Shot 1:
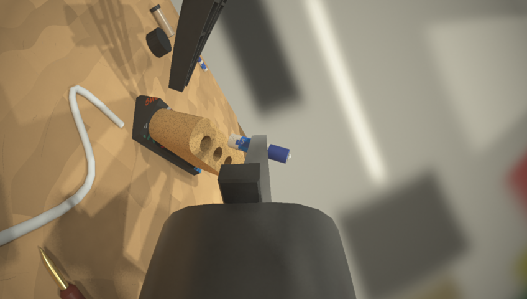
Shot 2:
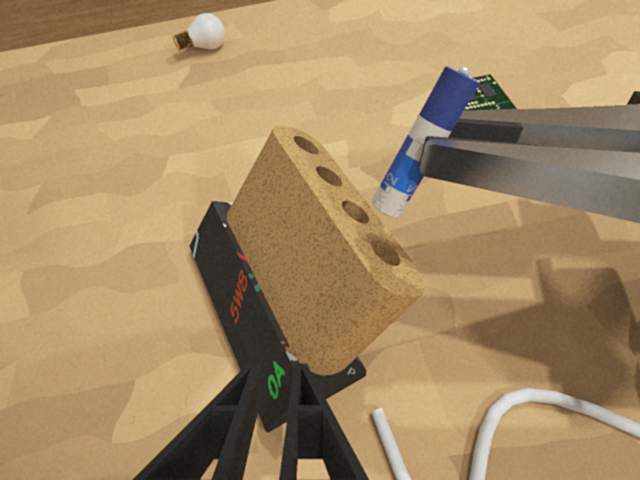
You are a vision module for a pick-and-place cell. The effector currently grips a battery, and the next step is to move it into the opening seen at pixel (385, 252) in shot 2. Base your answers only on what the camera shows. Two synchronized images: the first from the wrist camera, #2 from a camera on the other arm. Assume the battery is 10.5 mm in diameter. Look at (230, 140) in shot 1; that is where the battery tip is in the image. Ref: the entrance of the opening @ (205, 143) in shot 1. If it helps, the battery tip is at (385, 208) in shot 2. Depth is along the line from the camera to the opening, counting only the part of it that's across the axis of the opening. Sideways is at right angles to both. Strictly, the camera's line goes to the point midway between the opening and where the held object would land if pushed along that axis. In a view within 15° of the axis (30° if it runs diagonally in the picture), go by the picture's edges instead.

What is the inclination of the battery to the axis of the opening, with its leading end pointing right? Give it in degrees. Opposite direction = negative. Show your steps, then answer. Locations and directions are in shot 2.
Leading end at (385, 208)
30 mm back along its center line: (435, 121)
If it were straight, that would be at (449, 131)
The difference has a component of 16.8 px left
At about 3.53 px/mm, that's 16.8 / 3.53 = 4.8 mm
Its tail end leans asin(4.8 / 30) = 9° that way, so its leading end points right
So: +9

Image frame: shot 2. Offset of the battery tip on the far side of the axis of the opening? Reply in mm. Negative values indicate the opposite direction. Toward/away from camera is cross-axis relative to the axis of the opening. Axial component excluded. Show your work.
Shot 2: leading end at (385, 208), opening at (385, 252)
Shot 1: leading end at (230, 140), opening at (205, 143)
Let g be the gap along the axis, d the offset away from shot 2's camera, and s the offset to the right in shot 2
s ≈ -9.6 mm
In shot 2 it looks 10.5 mm out along the axis: 0.89 g + 0.45 d + 0.02 s = 10.5
In shot 1 it looks -7.9 mm across the axis (down is positive): 0.97 d + 0.24 s = -7.9
Solving: g = 14.9 mm, d = -5.8 mm
So: -5.8

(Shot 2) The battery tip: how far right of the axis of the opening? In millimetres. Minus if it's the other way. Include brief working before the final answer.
Leading end at (385, 208), opening at (385, 252)
Gap along the axis ≈ 14.9 mm
Pushed straight in, it lands at (359, 240)
Its miss has a component of 28.0 px left
Scale that way ≈ 2.92 px/mm
Offset = 28.0 / 2.92 = 9.6 mm
So: -9.6
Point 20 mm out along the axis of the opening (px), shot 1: (227, 150)
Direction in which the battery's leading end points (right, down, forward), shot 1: [-0.94, -0.27, 0.22]
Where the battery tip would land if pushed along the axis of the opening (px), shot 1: (214, 135)

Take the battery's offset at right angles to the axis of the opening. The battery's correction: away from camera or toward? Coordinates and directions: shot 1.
Toward the camera.

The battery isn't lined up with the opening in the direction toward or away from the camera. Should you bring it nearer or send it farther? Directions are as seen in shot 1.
Nearer
